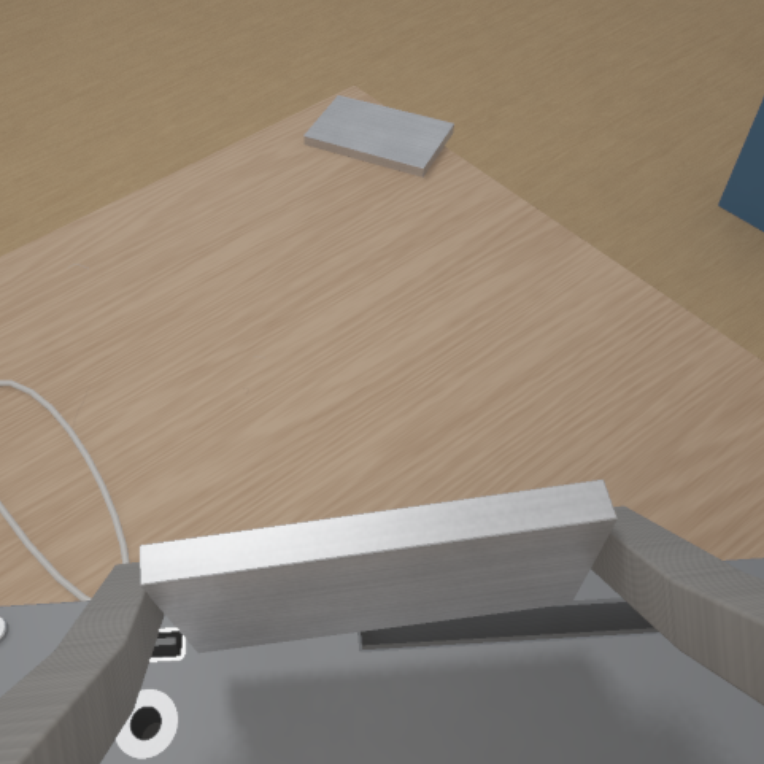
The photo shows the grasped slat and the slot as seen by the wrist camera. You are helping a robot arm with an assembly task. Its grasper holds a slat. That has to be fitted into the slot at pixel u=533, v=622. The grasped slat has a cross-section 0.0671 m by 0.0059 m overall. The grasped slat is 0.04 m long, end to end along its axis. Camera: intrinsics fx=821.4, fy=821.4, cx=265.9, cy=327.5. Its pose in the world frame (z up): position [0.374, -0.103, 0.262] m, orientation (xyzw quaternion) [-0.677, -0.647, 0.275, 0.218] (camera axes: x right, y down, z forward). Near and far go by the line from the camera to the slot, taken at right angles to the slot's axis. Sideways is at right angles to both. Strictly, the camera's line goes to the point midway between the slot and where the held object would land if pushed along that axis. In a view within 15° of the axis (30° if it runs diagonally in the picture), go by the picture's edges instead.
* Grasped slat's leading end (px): [379, 612]
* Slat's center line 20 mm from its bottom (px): [375, 577]
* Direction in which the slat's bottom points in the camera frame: [0.14, 0.57, 0.81]
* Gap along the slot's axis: 15.7 mm
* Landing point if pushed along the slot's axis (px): [378, 643]
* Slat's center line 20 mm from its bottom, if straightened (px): [381, 564]

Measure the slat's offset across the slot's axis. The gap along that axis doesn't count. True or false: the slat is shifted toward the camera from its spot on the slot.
True

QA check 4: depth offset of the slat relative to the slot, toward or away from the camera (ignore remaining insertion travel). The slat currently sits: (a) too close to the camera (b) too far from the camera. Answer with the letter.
a

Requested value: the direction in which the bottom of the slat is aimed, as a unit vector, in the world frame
[-0.10, 0.05, -0.99]

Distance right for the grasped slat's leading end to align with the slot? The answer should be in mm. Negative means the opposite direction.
27.4

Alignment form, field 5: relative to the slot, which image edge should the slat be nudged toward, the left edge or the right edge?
Right edge

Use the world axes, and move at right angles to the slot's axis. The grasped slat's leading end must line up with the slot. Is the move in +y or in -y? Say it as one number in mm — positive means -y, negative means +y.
-30.5

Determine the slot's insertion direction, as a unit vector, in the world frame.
[0.00, 0.00, -1.00]

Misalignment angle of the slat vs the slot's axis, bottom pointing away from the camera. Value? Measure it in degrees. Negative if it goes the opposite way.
7

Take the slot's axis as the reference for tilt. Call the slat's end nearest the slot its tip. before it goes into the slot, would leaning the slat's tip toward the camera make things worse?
no
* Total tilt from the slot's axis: 7 degrees
